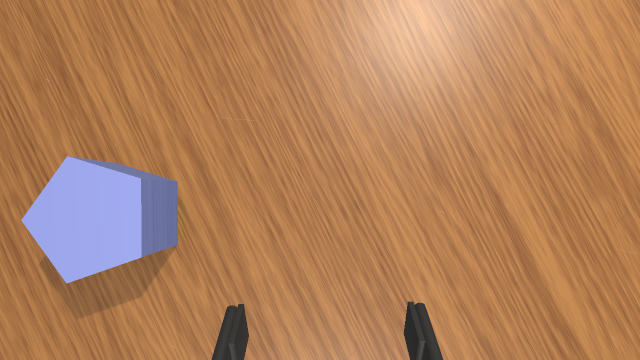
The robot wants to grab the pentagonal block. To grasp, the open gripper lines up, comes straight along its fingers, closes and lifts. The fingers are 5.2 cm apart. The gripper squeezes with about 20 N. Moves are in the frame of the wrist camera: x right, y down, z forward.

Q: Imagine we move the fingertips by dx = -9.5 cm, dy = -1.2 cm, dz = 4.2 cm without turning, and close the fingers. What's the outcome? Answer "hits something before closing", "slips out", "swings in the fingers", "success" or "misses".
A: success

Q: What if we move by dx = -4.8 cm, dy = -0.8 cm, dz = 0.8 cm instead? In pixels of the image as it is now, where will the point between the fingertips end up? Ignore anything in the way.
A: (188, 286)
